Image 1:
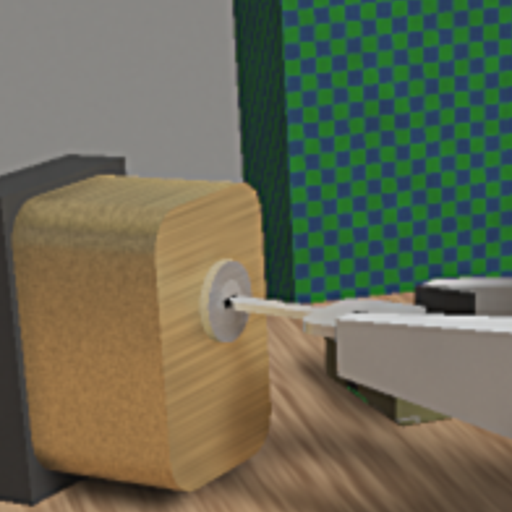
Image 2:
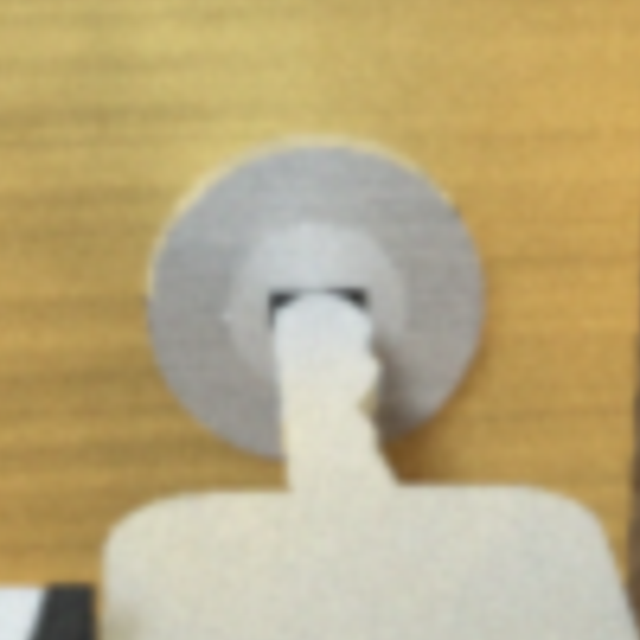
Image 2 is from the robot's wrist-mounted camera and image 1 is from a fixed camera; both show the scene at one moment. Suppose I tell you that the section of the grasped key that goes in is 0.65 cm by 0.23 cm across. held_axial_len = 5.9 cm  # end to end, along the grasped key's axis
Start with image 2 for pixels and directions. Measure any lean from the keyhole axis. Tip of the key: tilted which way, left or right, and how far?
3° to the right
